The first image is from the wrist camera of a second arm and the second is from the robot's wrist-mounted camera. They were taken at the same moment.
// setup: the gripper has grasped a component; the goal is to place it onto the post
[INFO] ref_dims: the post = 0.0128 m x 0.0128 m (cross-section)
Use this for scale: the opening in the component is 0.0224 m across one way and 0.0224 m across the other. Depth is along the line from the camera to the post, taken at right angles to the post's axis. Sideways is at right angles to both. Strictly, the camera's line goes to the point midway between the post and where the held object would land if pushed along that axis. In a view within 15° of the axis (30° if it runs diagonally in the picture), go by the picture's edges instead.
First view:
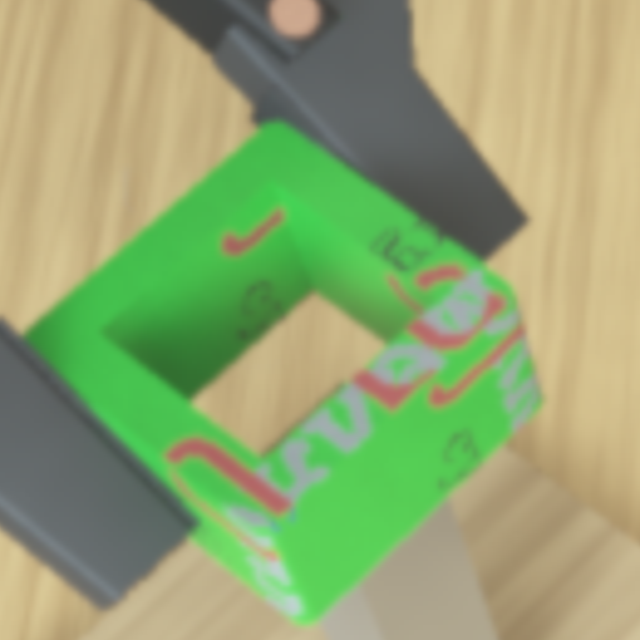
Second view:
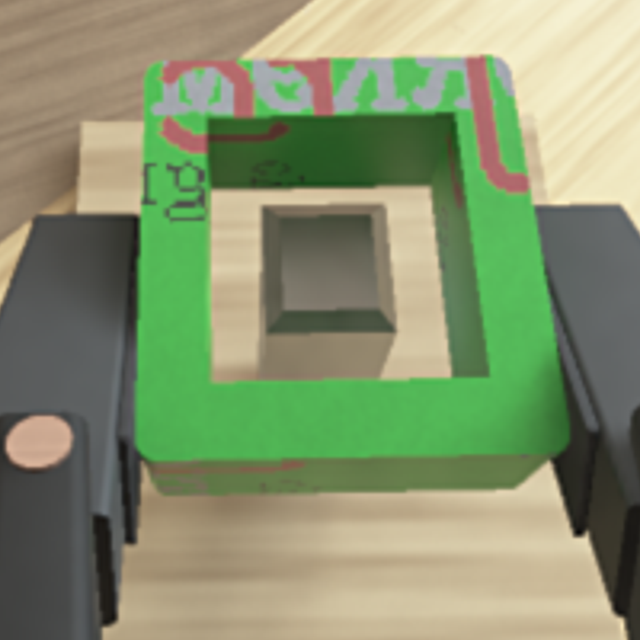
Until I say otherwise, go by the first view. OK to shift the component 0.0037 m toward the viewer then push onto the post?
Yes. It's already straight, so go ahead.
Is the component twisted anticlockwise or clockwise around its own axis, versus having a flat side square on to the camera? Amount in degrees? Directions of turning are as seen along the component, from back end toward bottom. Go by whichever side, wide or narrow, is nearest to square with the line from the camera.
26 degrees anticlockwise
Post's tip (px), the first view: (336, 447)
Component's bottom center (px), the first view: (311, 422)
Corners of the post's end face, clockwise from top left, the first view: (269, 453), (337, 391), (403, 440), (335, 504)
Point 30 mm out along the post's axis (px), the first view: (265, 269)
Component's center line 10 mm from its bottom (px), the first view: (288, 366)
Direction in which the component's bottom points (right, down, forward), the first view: [0.02, 0.51, 0.86]
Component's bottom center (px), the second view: (327, 300)
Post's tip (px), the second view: (328, 261)
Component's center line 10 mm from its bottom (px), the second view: (333, 269)
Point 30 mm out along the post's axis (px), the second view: (349, 144)
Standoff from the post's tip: 0.0002 m
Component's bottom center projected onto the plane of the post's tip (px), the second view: (327, 301)
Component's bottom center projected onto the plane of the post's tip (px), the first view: (312, 423)
